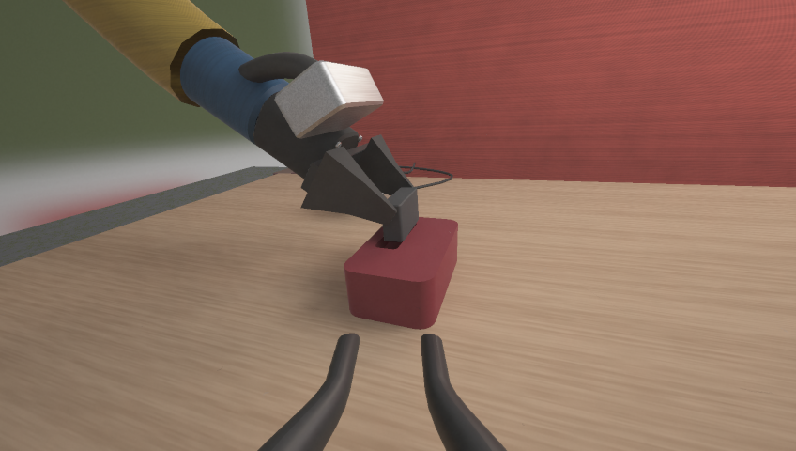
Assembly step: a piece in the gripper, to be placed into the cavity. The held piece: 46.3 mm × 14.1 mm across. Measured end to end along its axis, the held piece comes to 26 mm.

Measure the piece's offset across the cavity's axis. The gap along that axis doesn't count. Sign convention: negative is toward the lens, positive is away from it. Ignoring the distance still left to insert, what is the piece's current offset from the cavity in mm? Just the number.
5.6
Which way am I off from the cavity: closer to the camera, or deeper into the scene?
Deeper into the scene.
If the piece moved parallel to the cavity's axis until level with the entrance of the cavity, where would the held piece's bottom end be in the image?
(402, 230)
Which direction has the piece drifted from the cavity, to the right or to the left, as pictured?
It has drifted to the right.
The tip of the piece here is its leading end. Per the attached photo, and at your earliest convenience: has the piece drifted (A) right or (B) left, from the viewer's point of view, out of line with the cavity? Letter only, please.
A
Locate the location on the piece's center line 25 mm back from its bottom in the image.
(400, 197)
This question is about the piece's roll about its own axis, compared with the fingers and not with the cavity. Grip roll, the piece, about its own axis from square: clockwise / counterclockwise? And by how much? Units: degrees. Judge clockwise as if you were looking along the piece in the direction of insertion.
0.0°
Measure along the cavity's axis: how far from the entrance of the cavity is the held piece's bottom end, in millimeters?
0.7 mm
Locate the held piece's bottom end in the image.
(402, 229)
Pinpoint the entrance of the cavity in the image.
(397, 233)
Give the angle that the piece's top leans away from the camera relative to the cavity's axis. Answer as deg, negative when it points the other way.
1.4
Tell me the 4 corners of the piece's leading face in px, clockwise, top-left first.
(403, 219), (418, 219), (402, 242), (384, 241)
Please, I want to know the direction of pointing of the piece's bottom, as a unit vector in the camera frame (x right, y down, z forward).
[0.08, 0.93, 0.35]
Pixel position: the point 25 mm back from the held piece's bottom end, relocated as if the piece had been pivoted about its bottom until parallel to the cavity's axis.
(401, 197)
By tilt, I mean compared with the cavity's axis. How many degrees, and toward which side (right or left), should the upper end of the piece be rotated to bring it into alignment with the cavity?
1.8° to the right
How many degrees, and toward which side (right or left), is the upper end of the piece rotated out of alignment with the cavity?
1.8° to the left
